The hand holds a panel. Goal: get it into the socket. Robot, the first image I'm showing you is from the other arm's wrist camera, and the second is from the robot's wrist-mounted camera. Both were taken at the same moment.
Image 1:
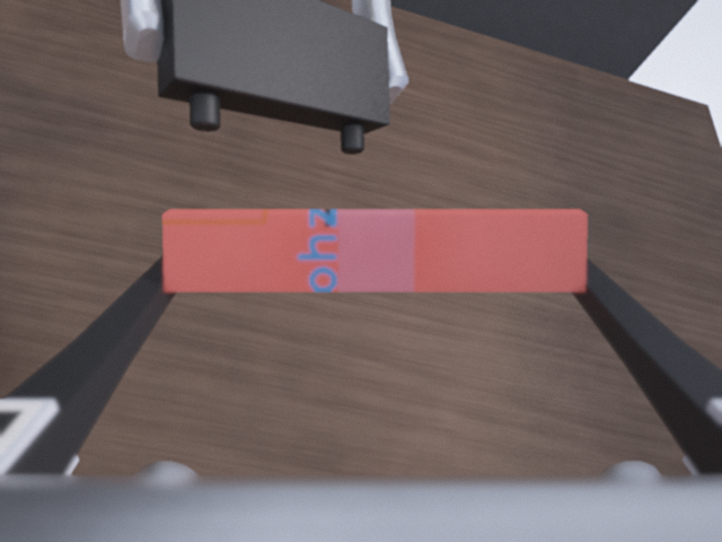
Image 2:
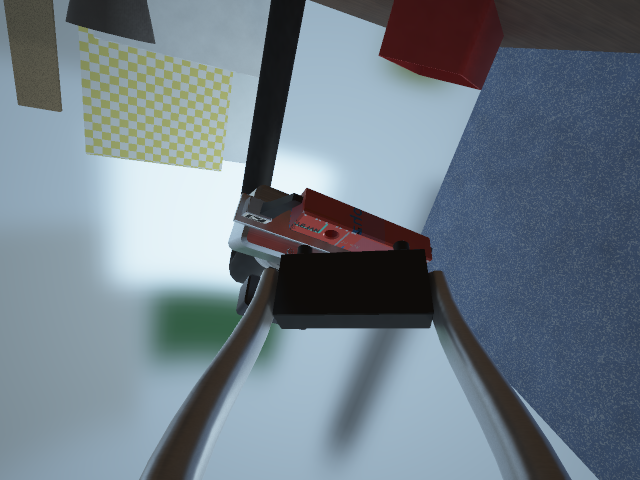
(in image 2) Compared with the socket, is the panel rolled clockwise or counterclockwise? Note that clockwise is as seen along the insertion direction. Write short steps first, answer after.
Across its leading end, its midline runs from [298, 248] to [408, 243]
Matched to the socket, that would run from [302, 227] to [395, 262]
So it's rolled about 38° counterclockwise
So: counterclockwise

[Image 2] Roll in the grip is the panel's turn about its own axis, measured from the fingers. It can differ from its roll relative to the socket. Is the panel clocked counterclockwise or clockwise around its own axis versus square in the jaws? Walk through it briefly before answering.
Across its leading end, its midline runs from [298, 248] to [408, 243]
Square in the fingers, that would run from [297, 245] to [408, 246]
So it's rolled about 5° counterclockwise
So: counterclockwise

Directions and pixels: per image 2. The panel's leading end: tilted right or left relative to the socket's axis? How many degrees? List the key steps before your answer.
Leading end at [352, 246]
30 mm back along its center line: [351, 308]
If it were straight, that would be at [351, 310]
The difference has a component of 0.4 px right
At about 2.57 px/mm, that's 0.4 / 2.57 = 0.2 mm
Its back end leans asin(0.2 / 30) = 0° that way
So: 0°

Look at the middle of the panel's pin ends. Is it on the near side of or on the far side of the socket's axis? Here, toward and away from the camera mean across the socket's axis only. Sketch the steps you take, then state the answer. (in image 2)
Image 2: leading end at [352, 246], socket at [364, 246]
Image 1: leading end at [286, 141], socket at [376, 212]
Let g be the gap along the axis, d the offset away from image 2's camera, and s the offset to the right in image 2
s ≈ -6.1 mm
In image 2 it looks -0.4 mm out along the axis: 0.84 g + 0.54 d + 0.01 s = -0.4
In image 1 it looks -23.1 mm across the axis (right is positive): 0.59 d + 0.81 s = -23.1
Solving: g = 19.4 mm, d = -30.8 mm
So: near side

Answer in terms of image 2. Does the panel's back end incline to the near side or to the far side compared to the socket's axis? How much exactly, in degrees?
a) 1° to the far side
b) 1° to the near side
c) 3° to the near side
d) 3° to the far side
c
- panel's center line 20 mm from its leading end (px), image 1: [284, 63]
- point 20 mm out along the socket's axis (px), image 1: [376, 116]
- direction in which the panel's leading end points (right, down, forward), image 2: [0.06, -0.80, 0.59]
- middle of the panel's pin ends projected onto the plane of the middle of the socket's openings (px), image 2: [352, 211]
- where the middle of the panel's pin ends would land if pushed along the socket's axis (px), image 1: [287, 218]
